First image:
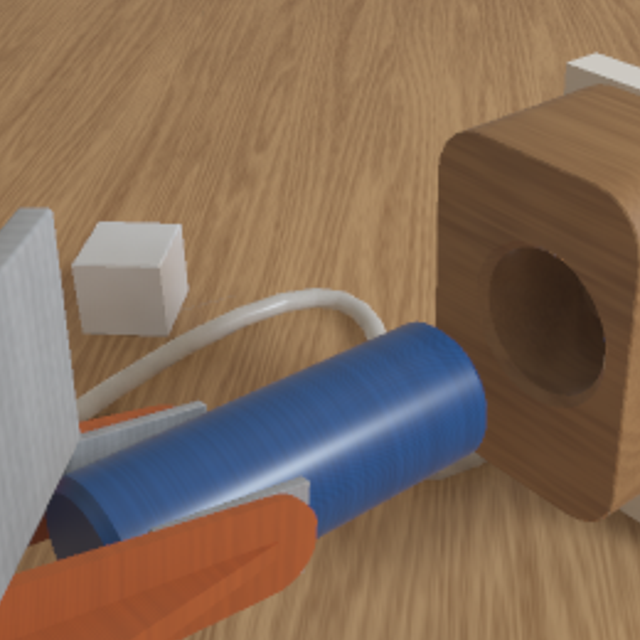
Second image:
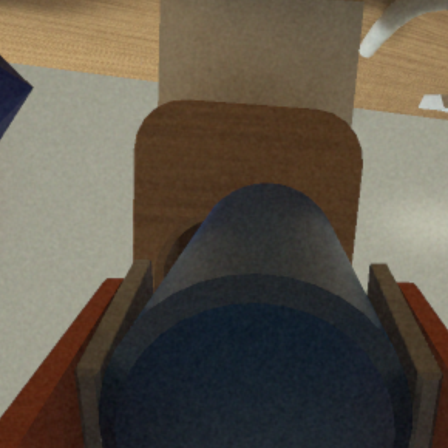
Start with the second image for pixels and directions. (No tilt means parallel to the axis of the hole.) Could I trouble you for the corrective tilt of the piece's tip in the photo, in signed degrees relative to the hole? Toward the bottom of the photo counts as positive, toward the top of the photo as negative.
+2°
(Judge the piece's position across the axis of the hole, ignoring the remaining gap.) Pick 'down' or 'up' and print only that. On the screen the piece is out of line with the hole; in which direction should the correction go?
down
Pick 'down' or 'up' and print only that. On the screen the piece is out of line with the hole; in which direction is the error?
up
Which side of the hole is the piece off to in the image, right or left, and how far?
Right, 10 mm
